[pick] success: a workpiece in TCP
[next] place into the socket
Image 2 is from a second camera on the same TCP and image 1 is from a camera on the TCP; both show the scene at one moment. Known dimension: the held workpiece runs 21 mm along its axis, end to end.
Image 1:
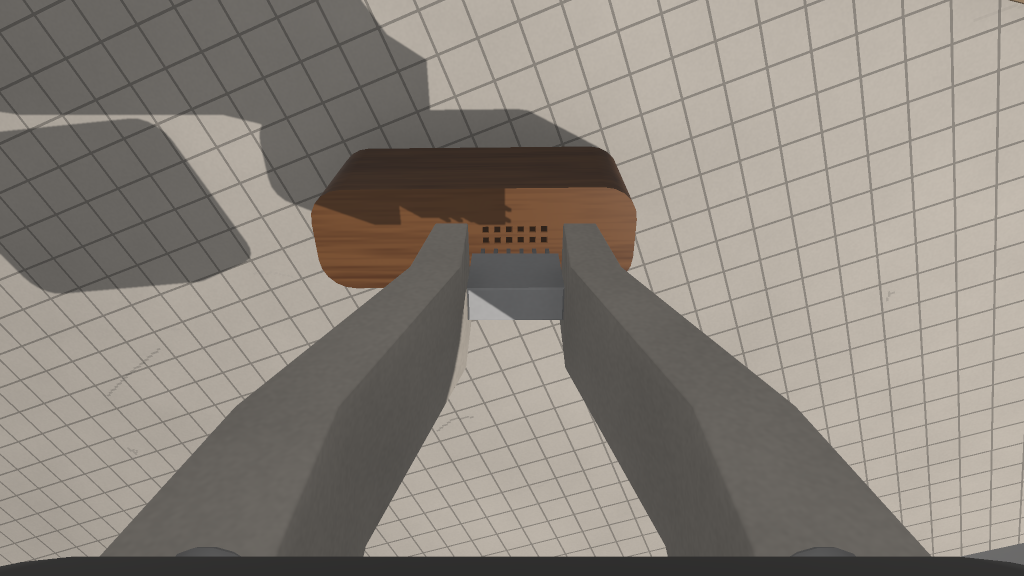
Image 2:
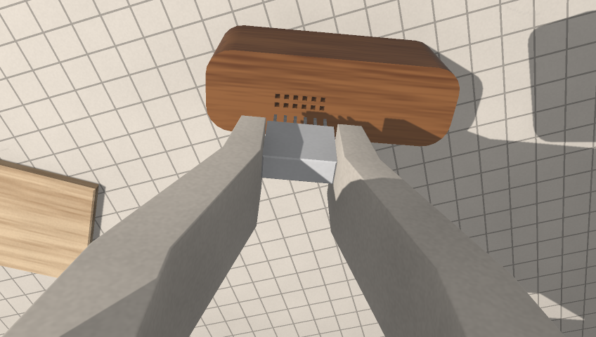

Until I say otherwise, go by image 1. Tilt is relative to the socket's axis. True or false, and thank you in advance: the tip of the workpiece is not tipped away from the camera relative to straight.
False
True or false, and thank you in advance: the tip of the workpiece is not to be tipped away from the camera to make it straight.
True
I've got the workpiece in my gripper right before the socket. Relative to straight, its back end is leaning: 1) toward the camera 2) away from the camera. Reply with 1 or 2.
1
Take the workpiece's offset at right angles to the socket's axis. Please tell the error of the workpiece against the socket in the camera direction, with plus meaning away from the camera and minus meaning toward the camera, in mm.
-0.8 mm
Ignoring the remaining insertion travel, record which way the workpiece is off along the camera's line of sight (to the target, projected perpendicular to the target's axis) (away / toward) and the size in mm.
Toward, 0.8 mm
